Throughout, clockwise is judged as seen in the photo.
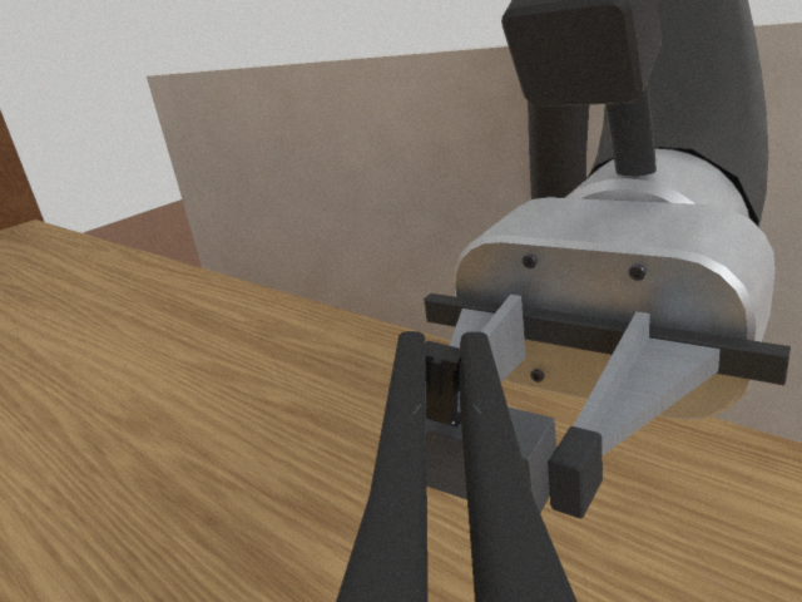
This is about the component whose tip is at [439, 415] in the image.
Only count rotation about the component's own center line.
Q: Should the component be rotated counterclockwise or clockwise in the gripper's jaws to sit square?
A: Counterclockwise
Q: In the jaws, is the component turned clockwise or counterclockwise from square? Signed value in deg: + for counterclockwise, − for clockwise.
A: -21
